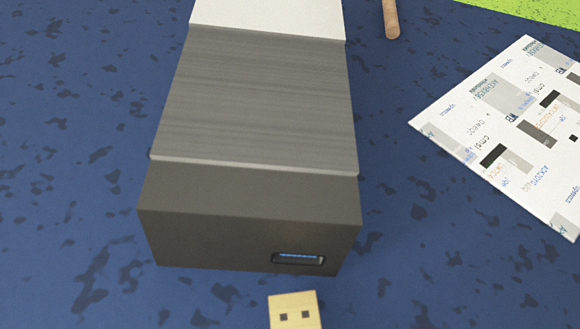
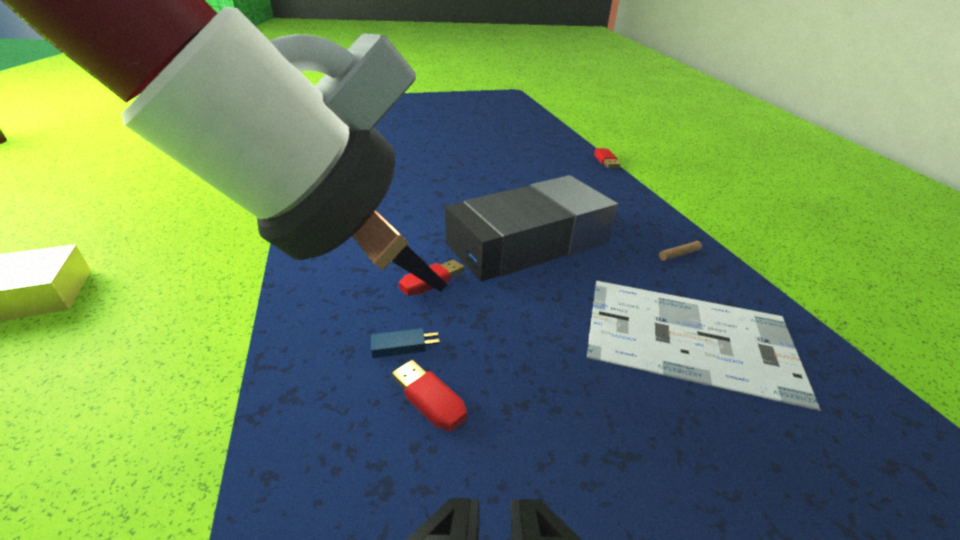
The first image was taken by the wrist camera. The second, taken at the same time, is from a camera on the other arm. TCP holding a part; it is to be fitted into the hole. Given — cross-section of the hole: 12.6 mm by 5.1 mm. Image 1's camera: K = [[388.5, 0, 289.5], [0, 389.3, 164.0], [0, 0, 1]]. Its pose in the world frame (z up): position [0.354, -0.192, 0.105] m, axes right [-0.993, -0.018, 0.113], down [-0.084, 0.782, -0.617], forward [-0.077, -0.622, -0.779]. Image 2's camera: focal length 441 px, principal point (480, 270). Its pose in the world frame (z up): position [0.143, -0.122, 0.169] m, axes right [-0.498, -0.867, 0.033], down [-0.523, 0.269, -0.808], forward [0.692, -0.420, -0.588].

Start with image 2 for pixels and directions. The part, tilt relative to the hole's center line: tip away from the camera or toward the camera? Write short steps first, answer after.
Tip at (459, 265)
30 mm back along its center line: (418, 282)
If it were straight, that would be at (414, 278)
The difference has a component of 1.5 px toward the camera
At about 0.48 px/mm, that's 1.5 / 0.48 = 3.1 mm
Its tail end leans asin(3.1 / 30) = 6° that way, so its tip points away from the camera
=> away
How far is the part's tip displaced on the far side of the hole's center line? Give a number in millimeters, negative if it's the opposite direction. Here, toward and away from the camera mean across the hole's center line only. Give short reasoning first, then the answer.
Image 2: tip at (459, 265), hole at (471, 259)
Image 1: tip at (291, 295), hole at (298, 259)
Let g be the gap along the axis, d the offset away from image 2's camera, and s the offset downward in image 2
s ≈ 1.7 mm
In image 2 it looks 8.9 mm out along the axis: 0.91 g + 0.41 d = 8.9
In image 1 it looks -1.5 mm across the axis (right is positive): -0.85 d + 0.52 s = -1.5
Solving: g = 8.5 mm, d = 2.8 mm
=> +2.8
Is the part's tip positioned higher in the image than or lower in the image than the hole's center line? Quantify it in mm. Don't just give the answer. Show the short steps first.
Tip at (459, 265), hole at (471, 259)
Gap along the axis ≈ 8.4 mm
Pushed straight in, it lands at (470, 262)
Its miss has a component of 2.7 px down in the image
Scale that way ≈ 1.58 px/mm
Offset = 2.7 / 1.58 = 1.7 mm
=> lower, 1.7 mm
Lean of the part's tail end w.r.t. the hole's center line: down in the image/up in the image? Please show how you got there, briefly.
Tip at (459, 265)
30 mm back along its center line: (418, 282)
If it were straight, that would be at (414, 278)
The difference has a component of 4.4 px down in the image
At about 1.67 px/mm, that's 4.4 / 1.67 = 2.6 mm
Its tail end leans asin(2.6 / 30) = 5° that way, so its tip points up in the image
=> down
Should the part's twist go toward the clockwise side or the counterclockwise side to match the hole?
clockwise
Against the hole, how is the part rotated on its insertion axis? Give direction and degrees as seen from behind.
Anticlockwise 8°
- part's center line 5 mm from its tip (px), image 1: (294, 315)
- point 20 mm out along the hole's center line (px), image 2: (443, 267)
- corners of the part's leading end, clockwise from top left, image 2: (453, 259), (464, 265), (465, 272), (454, 265)
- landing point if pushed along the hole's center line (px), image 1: (292, 264)
